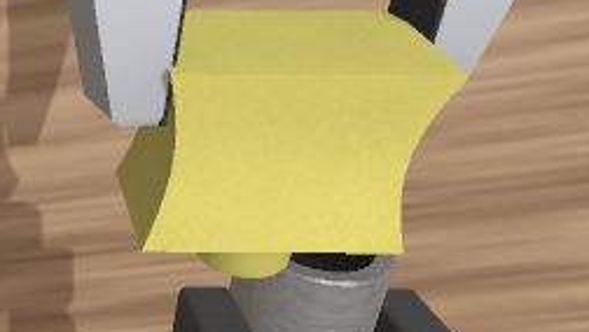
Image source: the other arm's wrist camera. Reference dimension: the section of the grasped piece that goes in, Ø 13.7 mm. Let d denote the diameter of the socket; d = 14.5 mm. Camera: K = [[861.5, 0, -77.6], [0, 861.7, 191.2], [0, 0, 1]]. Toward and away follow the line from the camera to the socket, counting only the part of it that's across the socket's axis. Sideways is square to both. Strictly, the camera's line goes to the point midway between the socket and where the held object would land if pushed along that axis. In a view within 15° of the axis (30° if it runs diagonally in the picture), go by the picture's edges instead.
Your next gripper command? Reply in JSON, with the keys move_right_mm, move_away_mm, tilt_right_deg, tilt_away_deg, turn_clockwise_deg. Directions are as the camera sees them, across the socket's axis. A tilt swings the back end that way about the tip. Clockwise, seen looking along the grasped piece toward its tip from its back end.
{"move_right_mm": 10.1, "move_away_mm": 8.8, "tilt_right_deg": -1, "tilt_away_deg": 3, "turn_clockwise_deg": 0}
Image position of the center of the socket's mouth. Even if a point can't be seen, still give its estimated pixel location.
[317, 241]
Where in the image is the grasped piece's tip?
[239, 250]
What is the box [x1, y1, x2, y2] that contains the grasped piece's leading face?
[193, 224, 286, 278]
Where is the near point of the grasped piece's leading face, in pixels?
[231, 275]
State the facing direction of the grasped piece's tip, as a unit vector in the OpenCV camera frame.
[0.01, 0.84, 0.54]
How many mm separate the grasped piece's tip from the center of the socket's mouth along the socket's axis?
0.5 mm
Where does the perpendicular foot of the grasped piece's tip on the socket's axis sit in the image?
[318, 238]
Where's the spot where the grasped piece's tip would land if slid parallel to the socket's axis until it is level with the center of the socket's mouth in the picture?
[238, 253]
